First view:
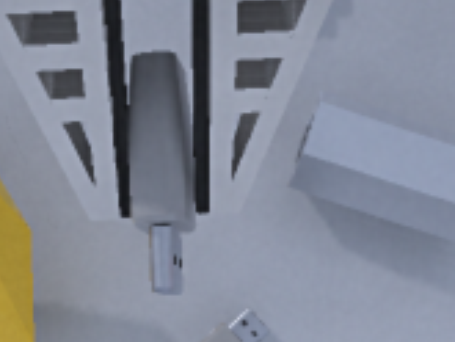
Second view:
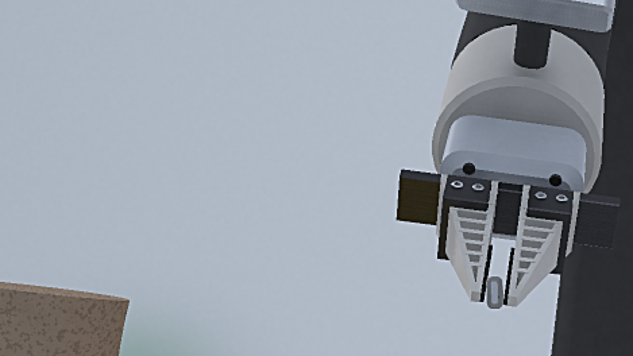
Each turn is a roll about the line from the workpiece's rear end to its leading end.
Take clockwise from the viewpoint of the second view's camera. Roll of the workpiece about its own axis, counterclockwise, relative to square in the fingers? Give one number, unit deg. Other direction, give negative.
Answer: 10
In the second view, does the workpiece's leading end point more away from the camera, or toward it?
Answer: toward
